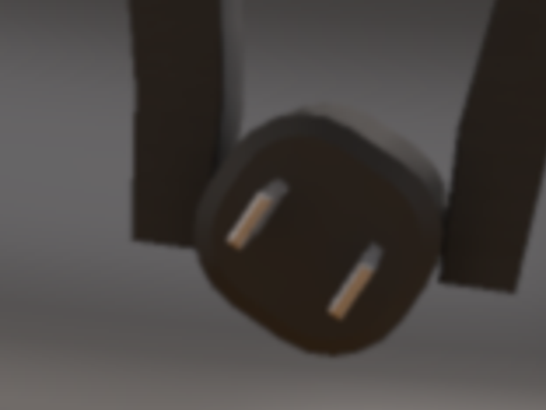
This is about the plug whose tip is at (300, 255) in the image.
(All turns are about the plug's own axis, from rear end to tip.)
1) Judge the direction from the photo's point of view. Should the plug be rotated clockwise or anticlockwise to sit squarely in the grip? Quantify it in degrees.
26.9 degrees anticlockwise

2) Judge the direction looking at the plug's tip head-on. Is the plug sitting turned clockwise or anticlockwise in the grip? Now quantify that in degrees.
26.9 degrees clockwise

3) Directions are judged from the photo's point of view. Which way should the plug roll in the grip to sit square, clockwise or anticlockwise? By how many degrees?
26.9 degrees anticlockwise
